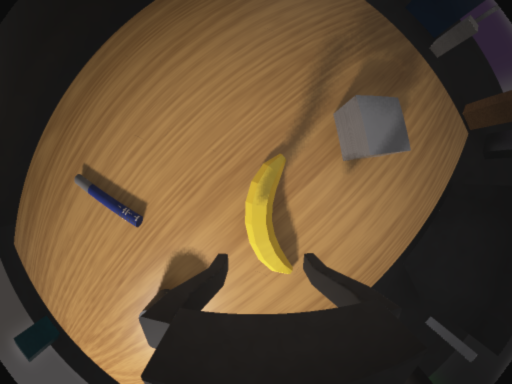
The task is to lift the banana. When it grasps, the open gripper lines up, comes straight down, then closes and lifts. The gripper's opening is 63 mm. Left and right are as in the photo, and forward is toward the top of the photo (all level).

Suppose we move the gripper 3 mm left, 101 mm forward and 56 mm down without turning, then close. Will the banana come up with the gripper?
No.

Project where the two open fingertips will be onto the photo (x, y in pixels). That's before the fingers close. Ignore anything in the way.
[231, 149] and [289, 150]
